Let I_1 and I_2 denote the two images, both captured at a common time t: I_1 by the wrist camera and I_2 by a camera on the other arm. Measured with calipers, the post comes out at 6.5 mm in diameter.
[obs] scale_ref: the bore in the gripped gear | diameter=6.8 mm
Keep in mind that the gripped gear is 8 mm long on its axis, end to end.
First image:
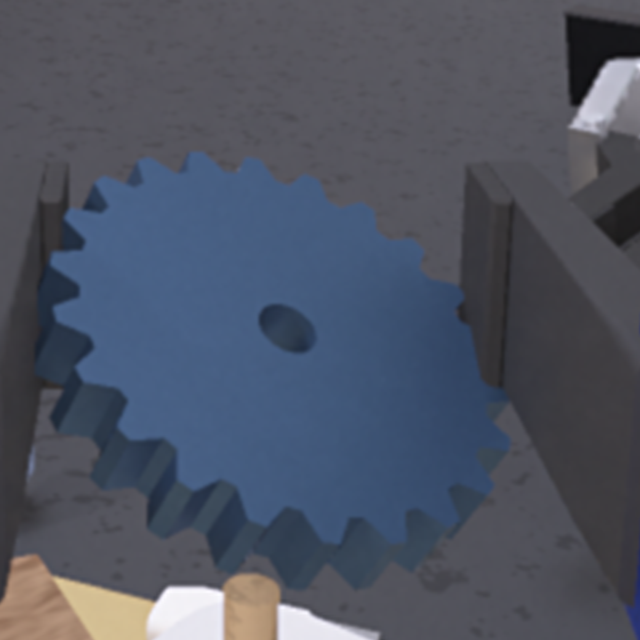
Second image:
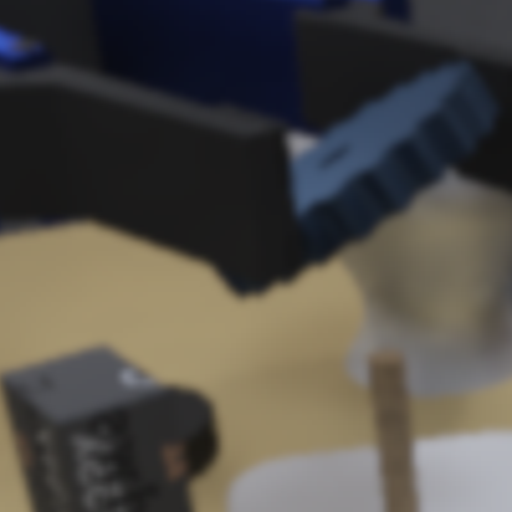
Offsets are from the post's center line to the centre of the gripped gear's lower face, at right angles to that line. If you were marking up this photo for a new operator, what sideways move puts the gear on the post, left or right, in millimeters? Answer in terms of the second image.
Right, 0.8 mm
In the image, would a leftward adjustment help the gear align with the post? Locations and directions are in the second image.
No
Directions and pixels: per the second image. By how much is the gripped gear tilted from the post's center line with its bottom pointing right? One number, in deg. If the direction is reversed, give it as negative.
30
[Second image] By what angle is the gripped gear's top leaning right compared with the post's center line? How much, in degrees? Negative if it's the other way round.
-30
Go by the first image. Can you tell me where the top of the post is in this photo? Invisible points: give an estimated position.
(251, 590)
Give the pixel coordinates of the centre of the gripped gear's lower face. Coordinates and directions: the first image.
(257, 376)
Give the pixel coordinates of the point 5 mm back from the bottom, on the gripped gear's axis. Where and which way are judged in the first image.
(275, 347)
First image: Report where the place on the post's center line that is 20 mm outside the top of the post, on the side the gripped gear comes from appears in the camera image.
(254, 434)
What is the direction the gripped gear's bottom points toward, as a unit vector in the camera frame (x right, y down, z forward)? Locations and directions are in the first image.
[-0.35, 0.71, 0.60]
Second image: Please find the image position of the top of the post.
(385, 356)
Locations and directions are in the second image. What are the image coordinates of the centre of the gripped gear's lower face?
(363, 199)
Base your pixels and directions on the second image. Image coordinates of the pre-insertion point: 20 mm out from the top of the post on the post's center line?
(374, 245)
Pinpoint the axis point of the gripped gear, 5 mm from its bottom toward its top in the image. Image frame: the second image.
(345, 174)
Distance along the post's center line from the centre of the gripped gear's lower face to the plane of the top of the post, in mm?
27.8 mm
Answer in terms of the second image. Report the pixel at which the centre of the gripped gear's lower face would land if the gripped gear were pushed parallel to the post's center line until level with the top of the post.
(380, 355)
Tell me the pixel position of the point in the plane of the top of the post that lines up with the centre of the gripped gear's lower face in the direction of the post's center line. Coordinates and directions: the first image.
(252, 596)
